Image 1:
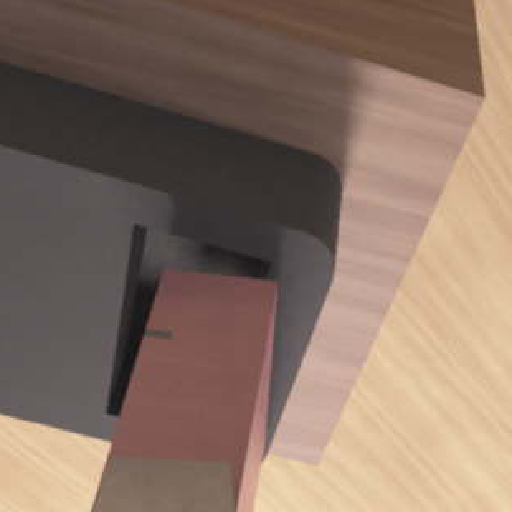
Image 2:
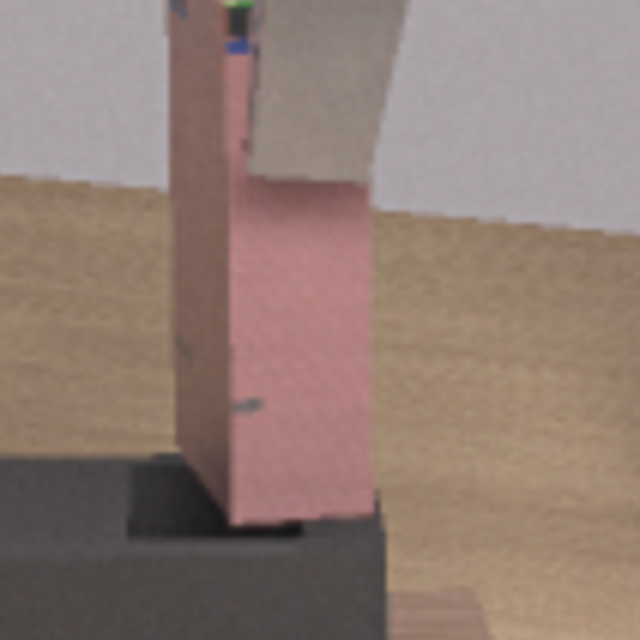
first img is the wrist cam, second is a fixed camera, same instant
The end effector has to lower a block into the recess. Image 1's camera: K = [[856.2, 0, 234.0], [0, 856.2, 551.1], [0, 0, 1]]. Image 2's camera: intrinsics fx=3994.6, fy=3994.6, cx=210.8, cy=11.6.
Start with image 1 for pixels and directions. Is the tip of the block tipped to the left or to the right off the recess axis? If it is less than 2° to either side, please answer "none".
none

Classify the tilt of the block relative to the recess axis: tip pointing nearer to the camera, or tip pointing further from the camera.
nearer

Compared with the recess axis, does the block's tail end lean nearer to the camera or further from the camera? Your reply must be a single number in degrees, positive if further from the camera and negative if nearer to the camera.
3.0

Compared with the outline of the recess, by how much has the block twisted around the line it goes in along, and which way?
Anticlockwise, 11.0°.

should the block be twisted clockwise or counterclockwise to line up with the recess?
clockwise

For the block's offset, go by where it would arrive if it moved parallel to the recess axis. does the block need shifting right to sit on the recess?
no

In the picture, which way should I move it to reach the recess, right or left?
left
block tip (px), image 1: (219, 364)
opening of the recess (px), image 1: (180, 345)
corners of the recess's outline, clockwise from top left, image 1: (133, 223), (271, 262), (216, 442), (105, 413)
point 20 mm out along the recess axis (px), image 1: (163, 411)
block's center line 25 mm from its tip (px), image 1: (199, 454)
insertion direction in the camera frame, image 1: [0.13, -0.78, 0.61]
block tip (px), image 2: (270, 479)
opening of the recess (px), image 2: (214, 500)
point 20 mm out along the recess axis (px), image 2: (212, 373)
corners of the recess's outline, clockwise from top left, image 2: (130, 465), (294, 462), (305, 538), (127, 541)
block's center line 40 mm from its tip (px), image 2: (267, 226)
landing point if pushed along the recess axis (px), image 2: (271, 499)
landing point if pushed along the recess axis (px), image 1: (221, 354)

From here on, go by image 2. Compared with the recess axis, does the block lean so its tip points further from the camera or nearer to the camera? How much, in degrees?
further, 3.0°
